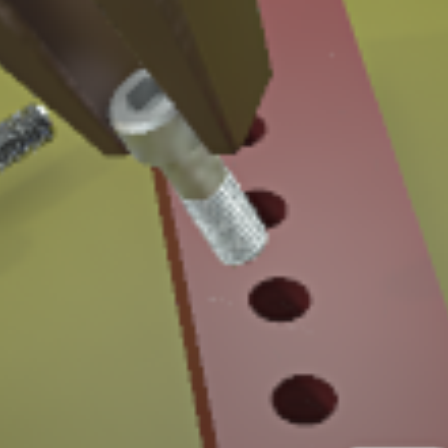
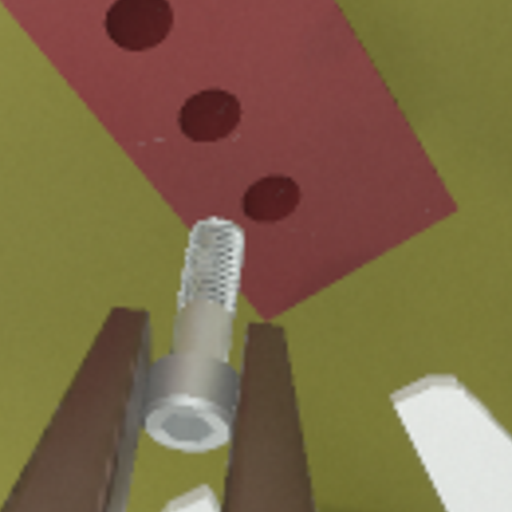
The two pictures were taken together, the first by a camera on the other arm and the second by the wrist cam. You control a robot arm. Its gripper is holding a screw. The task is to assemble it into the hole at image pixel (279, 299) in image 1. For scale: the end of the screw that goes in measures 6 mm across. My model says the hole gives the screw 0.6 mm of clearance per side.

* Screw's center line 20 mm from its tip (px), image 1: (165,122)
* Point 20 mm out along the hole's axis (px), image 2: (254,227)
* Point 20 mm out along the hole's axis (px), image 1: (280,169)
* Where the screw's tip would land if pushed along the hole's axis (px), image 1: (243,330)
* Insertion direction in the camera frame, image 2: [-0.28, -0.62, 0.73]
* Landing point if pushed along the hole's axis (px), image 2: (191,161)
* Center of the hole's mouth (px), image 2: (209,116)
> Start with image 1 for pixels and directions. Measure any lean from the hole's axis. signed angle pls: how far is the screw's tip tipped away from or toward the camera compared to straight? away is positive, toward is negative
+3°
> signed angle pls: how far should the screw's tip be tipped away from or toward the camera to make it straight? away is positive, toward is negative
-3°
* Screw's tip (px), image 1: (242,245)
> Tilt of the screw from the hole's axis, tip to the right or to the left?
Right
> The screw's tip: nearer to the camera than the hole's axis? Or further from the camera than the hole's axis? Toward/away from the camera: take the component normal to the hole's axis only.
Nearer
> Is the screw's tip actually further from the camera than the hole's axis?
No
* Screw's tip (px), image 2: (218,234)
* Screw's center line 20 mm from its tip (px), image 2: (193,391)
